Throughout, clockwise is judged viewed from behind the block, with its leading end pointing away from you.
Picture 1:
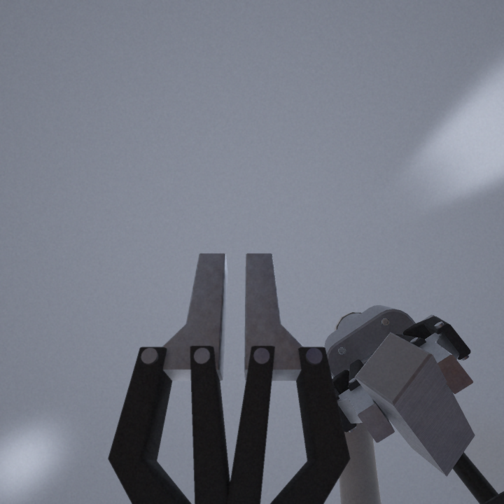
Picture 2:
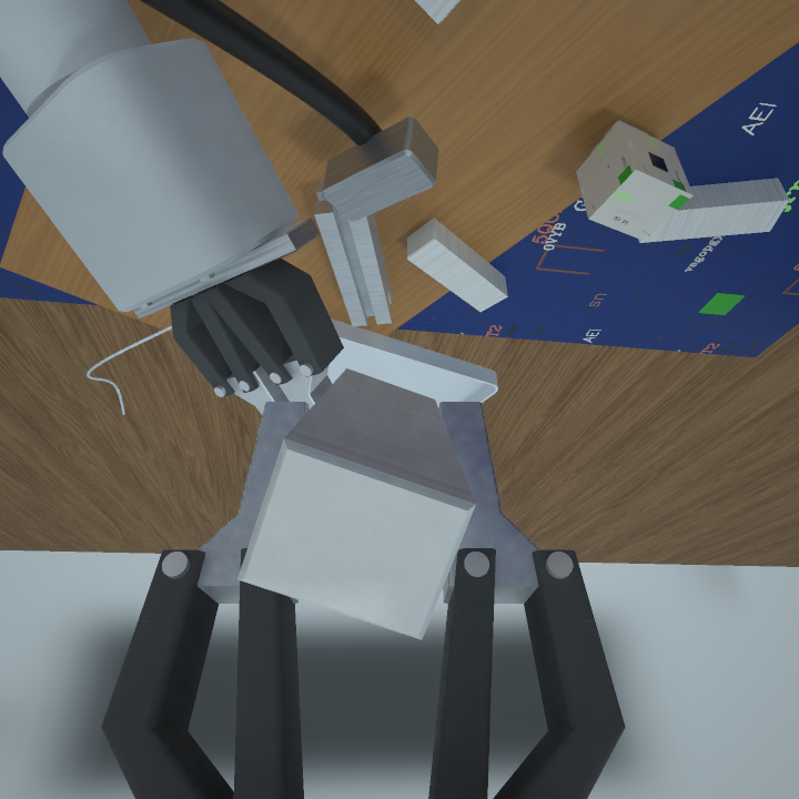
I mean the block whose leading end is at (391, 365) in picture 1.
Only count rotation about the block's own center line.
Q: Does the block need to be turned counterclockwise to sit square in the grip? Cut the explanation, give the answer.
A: Yes
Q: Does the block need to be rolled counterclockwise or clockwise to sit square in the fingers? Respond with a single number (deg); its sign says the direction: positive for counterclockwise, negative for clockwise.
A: +20
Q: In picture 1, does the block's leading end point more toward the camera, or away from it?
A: Toward
